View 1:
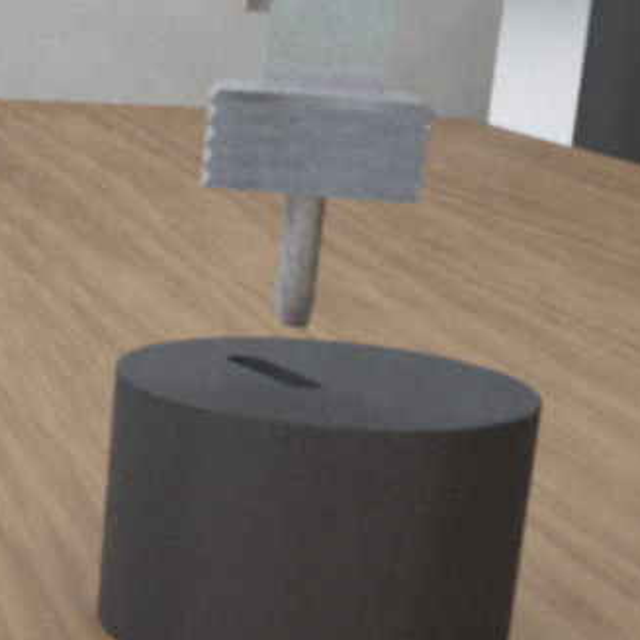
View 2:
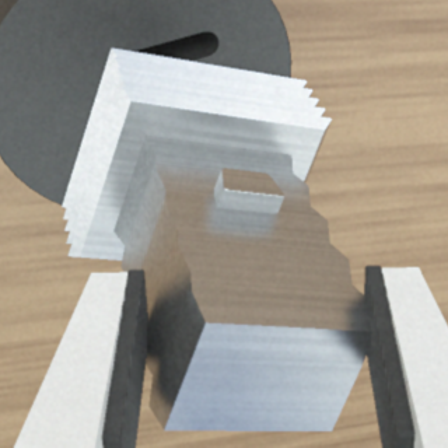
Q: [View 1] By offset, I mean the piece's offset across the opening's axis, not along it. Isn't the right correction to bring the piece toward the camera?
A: No
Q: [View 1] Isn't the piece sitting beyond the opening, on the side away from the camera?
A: No
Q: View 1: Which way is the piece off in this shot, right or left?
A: It's off to the right.
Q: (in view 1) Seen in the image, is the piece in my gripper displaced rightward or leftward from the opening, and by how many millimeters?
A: Rightward, 2.1 mm
